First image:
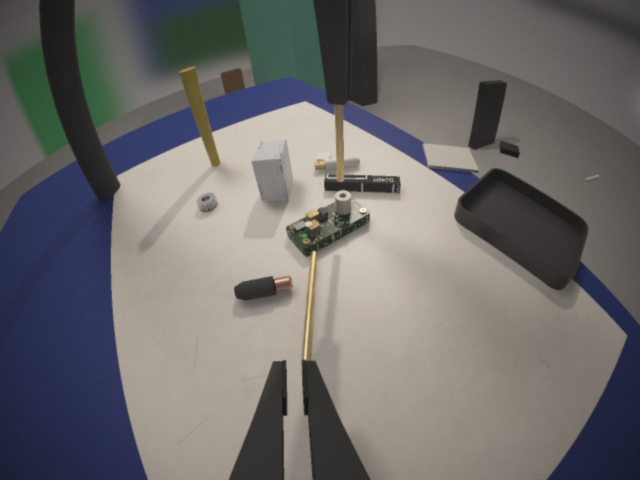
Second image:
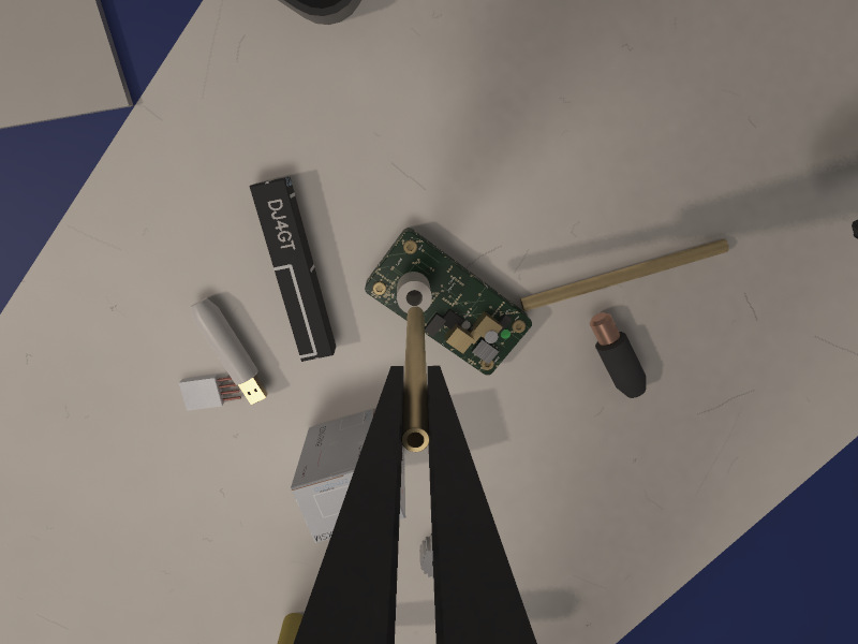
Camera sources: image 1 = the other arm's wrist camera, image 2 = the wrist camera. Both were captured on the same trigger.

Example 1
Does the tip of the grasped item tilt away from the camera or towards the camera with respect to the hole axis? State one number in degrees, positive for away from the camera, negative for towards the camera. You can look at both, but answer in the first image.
-1

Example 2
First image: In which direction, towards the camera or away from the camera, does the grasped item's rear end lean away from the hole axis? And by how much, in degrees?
Away, 1°

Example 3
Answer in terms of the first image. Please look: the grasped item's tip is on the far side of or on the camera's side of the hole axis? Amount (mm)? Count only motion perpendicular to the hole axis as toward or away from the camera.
Far side, 0.5 mm

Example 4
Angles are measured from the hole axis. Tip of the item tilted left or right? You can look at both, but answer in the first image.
Left

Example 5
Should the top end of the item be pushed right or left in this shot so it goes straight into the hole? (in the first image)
Left.
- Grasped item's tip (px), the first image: (340, 179)
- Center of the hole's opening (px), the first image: (342, 195)
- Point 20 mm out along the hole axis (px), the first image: (342, 177)
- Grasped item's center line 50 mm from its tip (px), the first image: (339, 125)
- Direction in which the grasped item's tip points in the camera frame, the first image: [0.07, 0.70, 0.71]
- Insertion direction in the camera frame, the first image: [0.09, 0.68, 0.73]
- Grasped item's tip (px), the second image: (415, 314)
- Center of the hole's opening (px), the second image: (414, 298)
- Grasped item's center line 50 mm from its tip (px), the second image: (415, 361)
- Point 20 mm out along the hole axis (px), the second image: (415, 312)
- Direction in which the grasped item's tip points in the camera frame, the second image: [-0.02, -0.30, 0.95]
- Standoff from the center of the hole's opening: 16.8 mm
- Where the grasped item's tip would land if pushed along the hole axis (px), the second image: (414, 301)
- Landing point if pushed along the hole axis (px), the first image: (341, 195)
